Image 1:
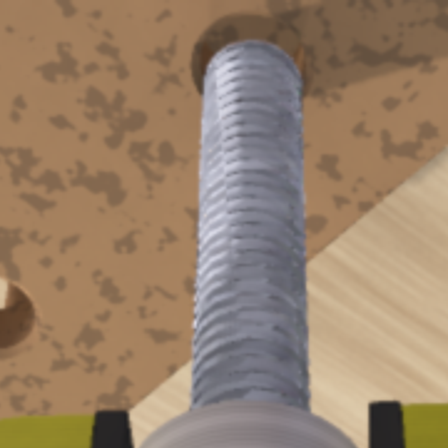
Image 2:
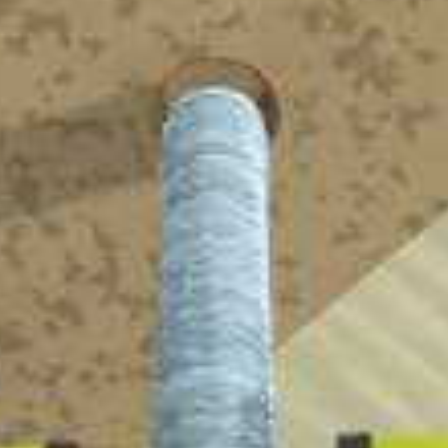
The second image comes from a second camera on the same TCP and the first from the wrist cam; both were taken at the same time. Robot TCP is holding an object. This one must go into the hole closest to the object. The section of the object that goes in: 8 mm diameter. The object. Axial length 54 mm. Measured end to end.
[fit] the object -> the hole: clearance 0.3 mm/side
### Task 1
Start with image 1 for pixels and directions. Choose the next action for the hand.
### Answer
It's lined up and straight, so push it straight in.

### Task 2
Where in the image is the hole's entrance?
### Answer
[252, 68]

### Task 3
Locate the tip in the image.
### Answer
[253, 81]

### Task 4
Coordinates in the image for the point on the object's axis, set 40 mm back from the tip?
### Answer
[250, 417]

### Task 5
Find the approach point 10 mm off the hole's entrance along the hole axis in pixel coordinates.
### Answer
[252, 137]

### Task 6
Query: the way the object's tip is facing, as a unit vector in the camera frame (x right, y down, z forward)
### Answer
[-0.04, -0.75, 0.66]

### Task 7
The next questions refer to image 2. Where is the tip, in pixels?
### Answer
[214, 130]

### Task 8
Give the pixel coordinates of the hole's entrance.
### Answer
[215, 115]

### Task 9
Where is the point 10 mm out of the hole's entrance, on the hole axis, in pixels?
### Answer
[214, 189]

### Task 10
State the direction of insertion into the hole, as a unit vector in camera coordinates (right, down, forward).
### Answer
[-0.04, -0.75, 0.66]

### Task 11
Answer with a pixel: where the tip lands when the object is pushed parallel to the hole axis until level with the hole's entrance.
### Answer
[214, 115]

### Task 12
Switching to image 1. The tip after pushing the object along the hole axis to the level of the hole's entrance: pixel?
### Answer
[253, 68]
